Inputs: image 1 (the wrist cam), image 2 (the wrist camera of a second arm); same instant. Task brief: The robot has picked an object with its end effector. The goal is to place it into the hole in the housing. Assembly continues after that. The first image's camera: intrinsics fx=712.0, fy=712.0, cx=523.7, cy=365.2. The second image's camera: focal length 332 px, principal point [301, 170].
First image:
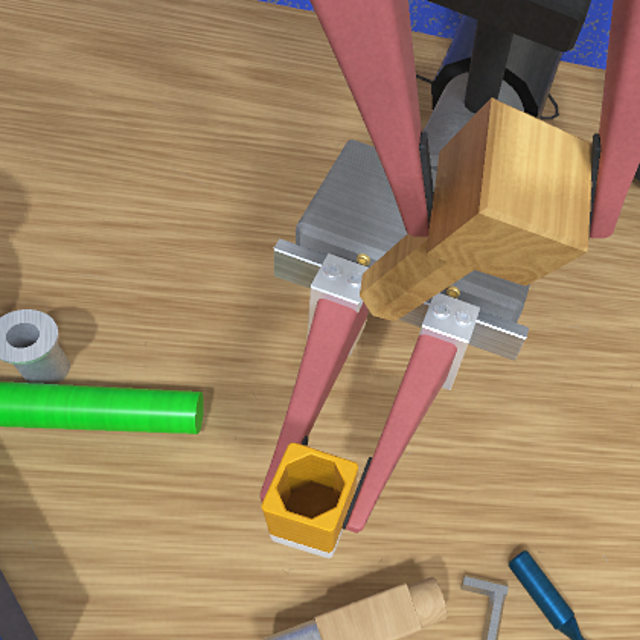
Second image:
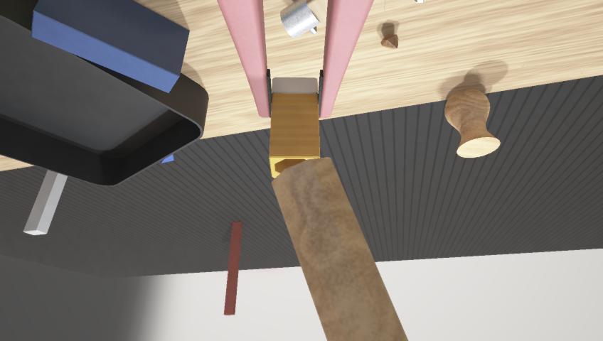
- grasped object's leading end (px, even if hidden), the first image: [387, 292]
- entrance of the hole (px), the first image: [311, 485]
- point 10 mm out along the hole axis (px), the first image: [310, 474]
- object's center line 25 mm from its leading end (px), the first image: [425, 263]
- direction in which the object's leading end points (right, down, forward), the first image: [-0.53, 0.19, 0.83]
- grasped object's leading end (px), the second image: [302, 172]
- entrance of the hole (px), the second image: [294, 168]
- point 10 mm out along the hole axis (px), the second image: [294, 191]
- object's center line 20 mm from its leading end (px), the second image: [333, 251]
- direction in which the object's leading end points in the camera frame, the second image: [-0.35, -0.89, 0.31]
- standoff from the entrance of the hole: 24.9 mm
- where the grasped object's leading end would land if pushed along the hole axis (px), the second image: [302, 90]
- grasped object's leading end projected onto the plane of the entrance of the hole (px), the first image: [380, 335]
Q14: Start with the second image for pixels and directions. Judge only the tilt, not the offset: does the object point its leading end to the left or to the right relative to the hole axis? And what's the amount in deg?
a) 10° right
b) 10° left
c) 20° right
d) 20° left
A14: d
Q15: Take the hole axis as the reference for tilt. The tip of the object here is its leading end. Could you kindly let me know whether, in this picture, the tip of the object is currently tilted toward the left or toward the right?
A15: The tip is tilted toward the left.
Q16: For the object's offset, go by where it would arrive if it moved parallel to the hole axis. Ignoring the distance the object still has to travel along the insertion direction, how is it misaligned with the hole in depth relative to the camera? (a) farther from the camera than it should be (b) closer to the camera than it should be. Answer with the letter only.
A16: b
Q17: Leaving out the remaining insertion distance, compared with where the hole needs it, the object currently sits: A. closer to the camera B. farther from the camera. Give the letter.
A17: A
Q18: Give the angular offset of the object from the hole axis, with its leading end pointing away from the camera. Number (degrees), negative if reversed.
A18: -6
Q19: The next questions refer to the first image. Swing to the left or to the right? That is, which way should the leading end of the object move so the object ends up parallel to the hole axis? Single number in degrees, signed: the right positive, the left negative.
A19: +18
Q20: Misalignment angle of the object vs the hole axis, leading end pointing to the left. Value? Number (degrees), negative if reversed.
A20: +18
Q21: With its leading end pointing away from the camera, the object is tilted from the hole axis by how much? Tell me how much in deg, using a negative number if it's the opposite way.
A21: +12
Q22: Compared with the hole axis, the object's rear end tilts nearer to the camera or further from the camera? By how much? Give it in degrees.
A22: 12° nearer
